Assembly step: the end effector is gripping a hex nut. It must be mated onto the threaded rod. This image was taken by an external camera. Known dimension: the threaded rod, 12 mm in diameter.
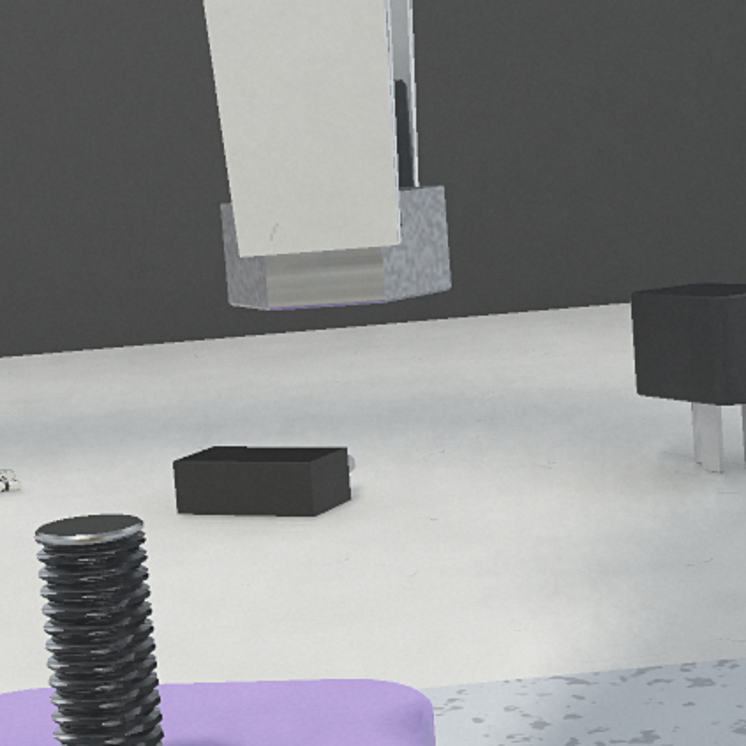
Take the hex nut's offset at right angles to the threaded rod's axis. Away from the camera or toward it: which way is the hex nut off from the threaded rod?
toward
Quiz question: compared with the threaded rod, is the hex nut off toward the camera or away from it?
Toward it
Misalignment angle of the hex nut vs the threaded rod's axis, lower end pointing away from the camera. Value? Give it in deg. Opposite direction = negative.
0
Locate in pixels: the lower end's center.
x=338, y=297
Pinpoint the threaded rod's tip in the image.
x=89, y=524
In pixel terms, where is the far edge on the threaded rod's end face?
x=91, y=514
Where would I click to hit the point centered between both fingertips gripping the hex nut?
x=336, y=240
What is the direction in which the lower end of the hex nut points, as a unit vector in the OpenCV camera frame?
[0.09, 0.99, 0.10]
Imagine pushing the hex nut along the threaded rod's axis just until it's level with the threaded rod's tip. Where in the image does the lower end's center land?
x=356, y=517
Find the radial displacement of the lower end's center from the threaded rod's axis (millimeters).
28.6 mm
